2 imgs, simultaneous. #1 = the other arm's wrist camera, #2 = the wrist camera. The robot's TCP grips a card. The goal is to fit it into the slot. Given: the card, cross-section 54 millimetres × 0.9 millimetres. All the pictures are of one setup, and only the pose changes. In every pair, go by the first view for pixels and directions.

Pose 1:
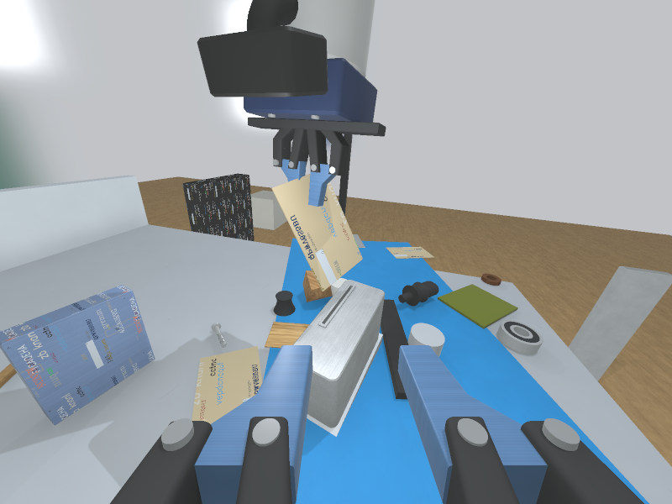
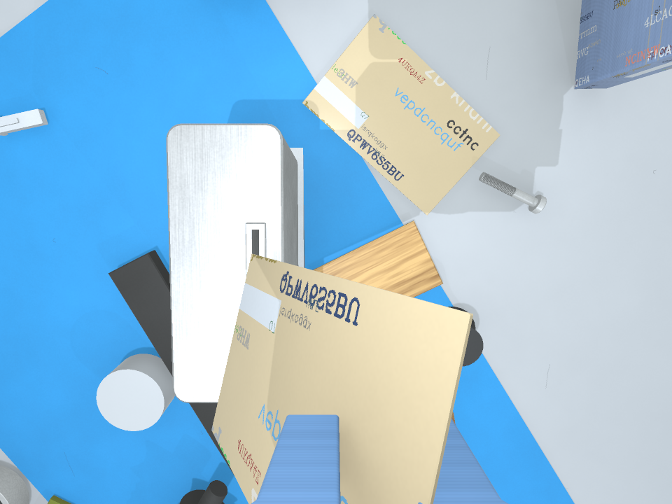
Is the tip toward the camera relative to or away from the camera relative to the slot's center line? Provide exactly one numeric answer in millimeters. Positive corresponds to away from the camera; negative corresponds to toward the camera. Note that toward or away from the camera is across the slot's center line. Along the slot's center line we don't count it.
4.2
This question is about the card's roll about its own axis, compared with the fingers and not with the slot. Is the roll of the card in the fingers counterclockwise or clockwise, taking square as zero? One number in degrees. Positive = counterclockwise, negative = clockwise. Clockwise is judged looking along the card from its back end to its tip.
-14
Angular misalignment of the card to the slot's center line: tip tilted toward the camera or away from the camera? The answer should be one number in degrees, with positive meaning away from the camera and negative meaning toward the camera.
-15
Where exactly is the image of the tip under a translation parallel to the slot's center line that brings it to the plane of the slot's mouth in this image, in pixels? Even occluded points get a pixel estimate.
x=343, y=299

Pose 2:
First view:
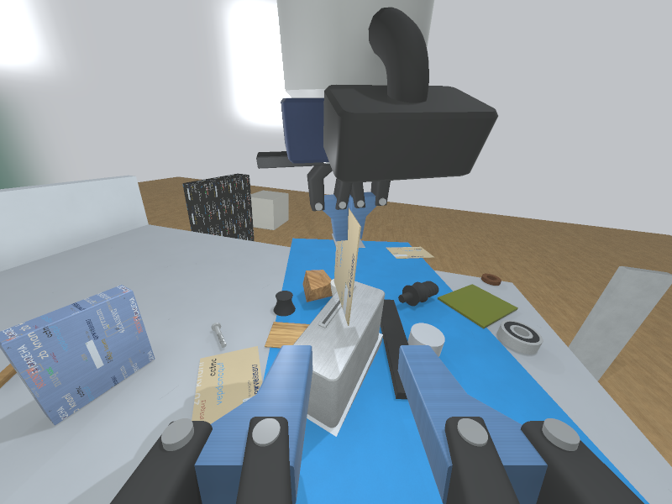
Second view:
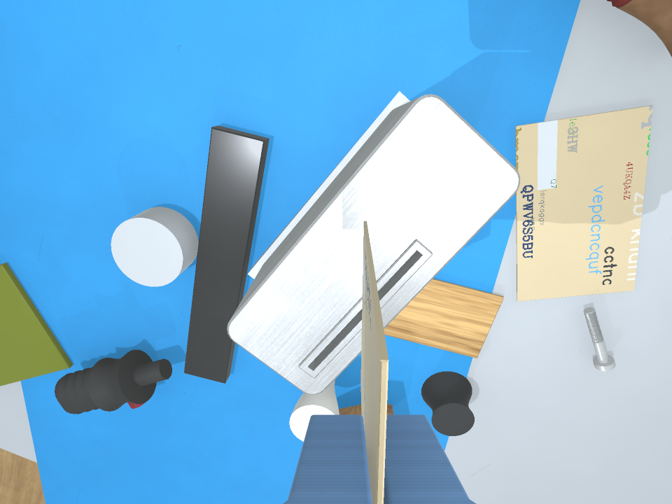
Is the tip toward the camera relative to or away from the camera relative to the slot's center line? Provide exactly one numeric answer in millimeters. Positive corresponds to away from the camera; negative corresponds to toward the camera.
-5.5
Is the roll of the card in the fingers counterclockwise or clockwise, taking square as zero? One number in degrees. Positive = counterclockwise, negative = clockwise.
0
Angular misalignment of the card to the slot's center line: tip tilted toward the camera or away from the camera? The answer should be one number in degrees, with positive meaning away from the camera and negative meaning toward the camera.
2
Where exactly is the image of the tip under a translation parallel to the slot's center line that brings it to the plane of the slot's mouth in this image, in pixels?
x=340, y=307
